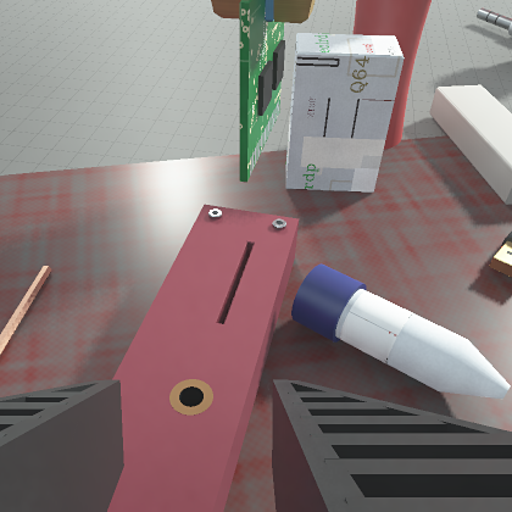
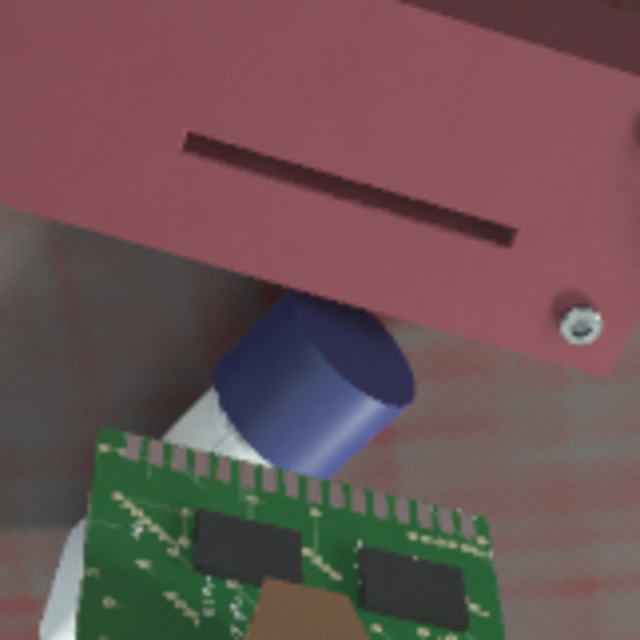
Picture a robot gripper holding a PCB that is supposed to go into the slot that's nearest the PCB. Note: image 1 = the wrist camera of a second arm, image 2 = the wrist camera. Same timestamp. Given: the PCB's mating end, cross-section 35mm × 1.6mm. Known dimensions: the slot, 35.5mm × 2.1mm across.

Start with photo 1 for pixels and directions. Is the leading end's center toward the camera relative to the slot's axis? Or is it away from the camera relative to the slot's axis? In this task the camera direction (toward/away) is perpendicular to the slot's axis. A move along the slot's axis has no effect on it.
Toward
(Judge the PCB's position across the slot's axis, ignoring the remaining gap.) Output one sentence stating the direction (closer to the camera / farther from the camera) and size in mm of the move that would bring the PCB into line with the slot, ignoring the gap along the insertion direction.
Move it 3.7 mm farther from the camera.
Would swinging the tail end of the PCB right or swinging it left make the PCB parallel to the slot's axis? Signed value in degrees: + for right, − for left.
1
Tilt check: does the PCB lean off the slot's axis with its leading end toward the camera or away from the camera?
Toward
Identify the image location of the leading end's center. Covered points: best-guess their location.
(261, 144)
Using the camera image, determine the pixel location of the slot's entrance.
(236, 279)
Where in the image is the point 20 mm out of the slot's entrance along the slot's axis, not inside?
(236, 221)
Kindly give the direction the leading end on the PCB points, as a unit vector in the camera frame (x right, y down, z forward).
[-0.01, 0.72, 0.70]
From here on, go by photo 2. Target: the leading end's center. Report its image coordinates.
(294, 478)
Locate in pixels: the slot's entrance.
(350, 190)
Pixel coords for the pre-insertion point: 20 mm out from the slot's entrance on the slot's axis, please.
(347, 289)
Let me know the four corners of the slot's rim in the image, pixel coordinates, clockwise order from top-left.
(186, 132), (516, 230), (508, 247), (181, 151)
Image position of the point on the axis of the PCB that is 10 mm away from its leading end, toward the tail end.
(296, 548)
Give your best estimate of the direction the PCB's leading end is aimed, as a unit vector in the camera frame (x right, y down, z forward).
[0.01, -0.66, 0.75]
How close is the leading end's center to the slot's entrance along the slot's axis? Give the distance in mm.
43.4 mm
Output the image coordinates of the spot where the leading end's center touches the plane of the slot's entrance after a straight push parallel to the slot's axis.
(310, 236)
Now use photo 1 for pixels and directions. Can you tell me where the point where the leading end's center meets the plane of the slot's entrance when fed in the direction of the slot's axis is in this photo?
(255, 288)
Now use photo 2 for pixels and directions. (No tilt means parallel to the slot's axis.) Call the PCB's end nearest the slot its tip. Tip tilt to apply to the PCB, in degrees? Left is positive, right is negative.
-3°
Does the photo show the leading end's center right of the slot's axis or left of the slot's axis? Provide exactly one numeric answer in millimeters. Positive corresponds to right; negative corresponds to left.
-3.9
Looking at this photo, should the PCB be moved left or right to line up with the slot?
It should be moved right.
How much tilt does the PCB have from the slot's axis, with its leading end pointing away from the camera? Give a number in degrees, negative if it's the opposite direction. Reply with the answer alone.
0
